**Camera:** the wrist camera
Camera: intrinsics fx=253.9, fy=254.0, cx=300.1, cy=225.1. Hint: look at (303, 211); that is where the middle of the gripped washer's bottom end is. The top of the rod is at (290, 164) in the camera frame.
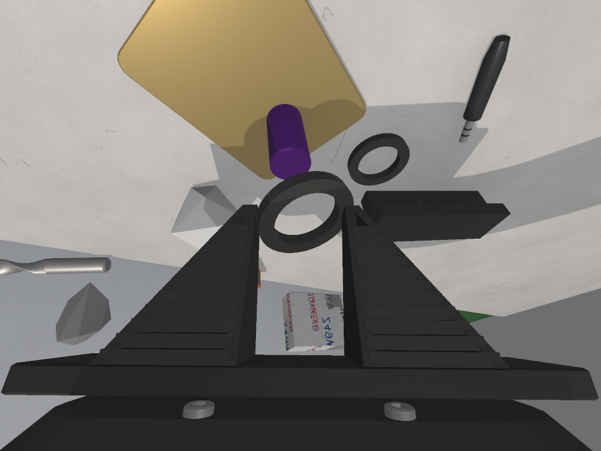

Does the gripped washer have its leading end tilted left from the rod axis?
Yes
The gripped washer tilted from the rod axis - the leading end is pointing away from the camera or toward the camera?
Away
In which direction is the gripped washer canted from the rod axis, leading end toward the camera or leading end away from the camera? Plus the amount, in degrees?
5° away
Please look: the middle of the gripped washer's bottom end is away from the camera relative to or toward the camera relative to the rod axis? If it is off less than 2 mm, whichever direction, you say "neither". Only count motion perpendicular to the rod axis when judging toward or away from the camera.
Away
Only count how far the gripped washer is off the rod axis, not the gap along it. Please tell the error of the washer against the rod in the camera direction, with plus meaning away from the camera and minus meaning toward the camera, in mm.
+3.0 mm
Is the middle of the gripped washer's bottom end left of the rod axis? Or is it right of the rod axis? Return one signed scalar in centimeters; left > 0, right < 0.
-0.20
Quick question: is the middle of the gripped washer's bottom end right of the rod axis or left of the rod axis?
Right
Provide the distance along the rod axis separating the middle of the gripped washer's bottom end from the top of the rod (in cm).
1.98
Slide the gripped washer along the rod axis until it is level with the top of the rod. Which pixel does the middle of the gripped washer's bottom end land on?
(296, 170)
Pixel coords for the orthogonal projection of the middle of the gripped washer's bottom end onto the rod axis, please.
(296, 206)
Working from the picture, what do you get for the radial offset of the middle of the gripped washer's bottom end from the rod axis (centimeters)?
0.36
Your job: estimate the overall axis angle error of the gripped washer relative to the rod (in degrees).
14
